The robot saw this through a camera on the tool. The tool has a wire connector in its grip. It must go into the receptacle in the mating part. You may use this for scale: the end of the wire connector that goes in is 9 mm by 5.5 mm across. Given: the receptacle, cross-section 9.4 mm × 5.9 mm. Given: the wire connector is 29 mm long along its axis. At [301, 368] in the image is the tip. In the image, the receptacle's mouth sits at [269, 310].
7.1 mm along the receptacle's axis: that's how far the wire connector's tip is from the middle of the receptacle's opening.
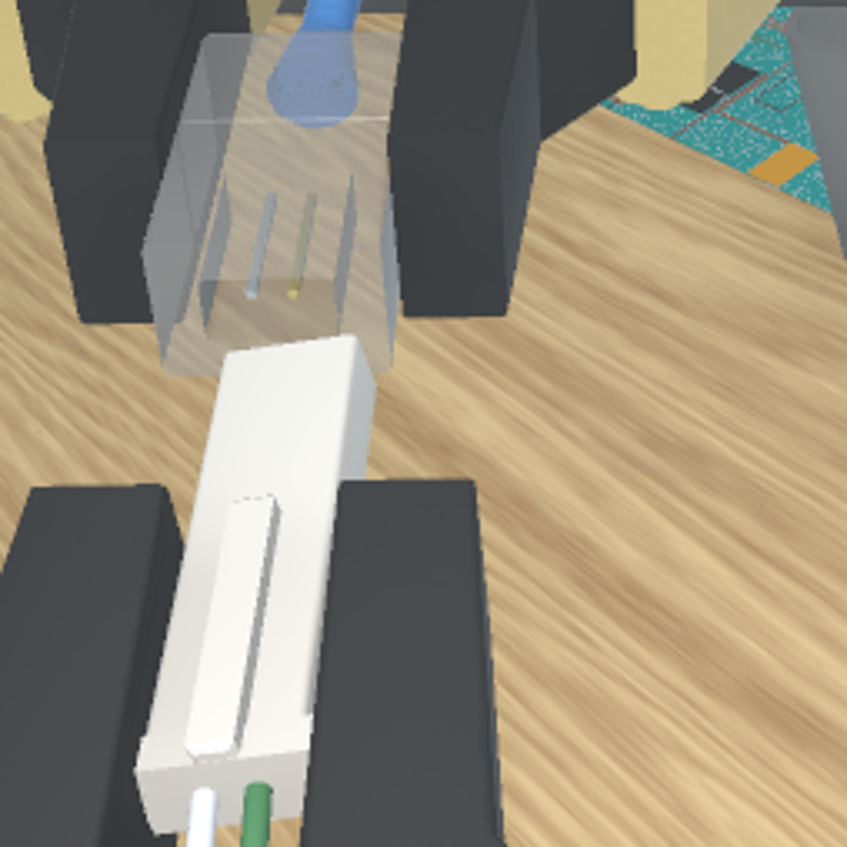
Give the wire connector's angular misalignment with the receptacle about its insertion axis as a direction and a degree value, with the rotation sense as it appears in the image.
anticlockwise 10 deg
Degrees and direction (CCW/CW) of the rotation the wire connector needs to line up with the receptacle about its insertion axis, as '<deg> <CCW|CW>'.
10 CW
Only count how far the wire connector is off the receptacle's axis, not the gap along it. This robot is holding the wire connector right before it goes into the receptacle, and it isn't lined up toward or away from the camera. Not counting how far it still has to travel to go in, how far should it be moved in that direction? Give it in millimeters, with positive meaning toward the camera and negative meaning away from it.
-2 mm
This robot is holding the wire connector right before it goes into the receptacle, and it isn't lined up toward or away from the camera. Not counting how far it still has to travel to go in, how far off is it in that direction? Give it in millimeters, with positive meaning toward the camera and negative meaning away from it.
+2 mm
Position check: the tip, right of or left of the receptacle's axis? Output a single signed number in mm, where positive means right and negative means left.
3
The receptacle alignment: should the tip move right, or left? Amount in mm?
Left, 3 mm
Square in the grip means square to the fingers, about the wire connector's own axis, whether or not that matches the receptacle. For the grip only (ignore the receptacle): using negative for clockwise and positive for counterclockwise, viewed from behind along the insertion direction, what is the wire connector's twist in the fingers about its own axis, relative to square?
10°
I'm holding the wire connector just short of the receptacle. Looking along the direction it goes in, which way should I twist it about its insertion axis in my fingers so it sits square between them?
Clockwise
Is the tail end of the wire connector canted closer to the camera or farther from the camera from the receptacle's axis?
Farther
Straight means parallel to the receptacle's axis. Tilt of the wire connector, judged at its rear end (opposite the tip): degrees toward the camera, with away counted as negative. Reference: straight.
-3°
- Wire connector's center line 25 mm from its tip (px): [243, 722]
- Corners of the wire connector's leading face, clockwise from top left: [223, 349], [356, 330], [378, 386], [248, 404]
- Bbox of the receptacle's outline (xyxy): [196, 277, 340, 341]
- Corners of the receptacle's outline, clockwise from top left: [196, 280], [333, 277], [340, 339], [206, 341]
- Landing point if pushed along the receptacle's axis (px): [315, 290]
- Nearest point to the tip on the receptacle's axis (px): [253, 388]
